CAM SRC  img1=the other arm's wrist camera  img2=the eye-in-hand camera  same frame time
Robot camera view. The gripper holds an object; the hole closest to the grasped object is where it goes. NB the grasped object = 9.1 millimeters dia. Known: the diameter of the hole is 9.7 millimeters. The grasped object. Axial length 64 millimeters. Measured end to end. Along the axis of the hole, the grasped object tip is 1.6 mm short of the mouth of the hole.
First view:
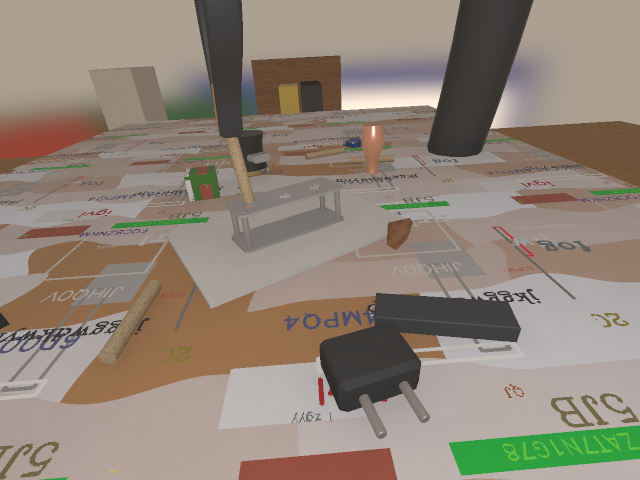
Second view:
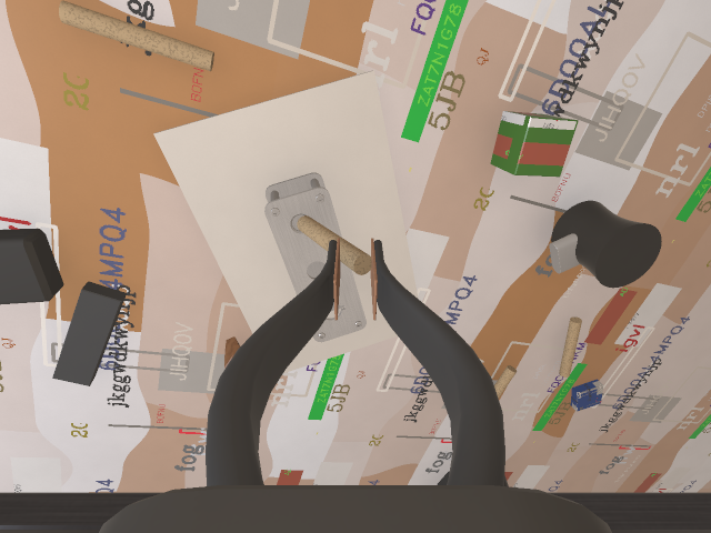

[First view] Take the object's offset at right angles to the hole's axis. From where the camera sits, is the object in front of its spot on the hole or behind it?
behind

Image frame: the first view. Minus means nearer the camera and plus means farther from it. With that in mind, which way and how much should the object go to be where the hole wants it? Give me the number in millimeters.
-2.0 mm

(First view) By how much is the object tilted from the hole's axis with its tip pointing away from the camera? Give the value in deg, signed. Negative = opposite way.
-17

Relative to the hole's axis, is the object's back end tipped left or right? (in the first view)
left

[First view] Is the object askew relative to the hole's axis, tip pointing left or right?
right

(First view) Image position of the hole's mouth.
[250, 204]

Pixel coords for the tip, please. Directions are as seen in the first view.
[249, 202]

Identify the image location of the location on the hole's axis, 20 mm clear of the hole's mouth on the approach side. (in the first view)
[246, 180]

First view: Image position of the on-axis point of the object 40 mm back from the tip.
[235, 151]

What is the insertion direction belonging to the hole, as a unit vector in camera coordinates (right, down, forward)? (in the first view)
[0.05, 0.87, 0.50]

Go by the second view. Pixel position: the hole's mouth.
[301, 223]

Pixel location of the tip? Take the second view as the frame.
[304, 223]

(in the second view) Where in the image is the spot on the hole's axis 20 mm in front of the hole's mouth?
[303, 238]

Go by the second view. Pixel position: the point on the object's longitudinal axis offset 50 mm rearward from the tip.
[347, 253]

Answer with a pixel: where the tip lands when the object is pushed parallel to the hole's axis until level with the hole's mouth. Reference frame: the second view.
[304, 222]

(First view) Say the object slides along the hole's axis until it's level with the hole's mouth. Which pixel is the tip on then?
[249, 203]
